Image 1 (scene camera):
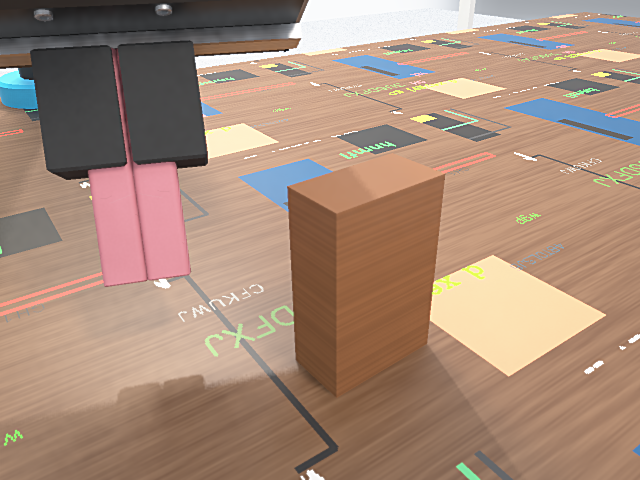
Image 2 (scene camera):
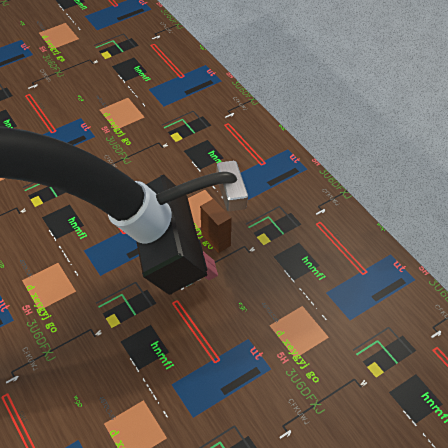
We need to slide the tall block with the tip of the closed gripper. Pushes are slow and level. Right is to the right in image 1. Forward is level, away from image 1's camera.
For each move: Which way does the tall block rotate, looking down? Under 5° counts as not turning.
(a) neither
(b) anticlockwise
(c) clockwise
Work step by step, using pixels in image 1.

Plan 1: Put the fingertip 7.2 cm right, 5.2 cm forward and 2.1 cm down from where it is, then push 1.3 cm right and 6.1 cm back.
Center of mass: (364, 273)
Path: (351, 251) to (399, 342)
Looking along the push, its line passes 1.1 cm left of the center of mass.
Pushing on the left turns it clockwise.
Answer: c
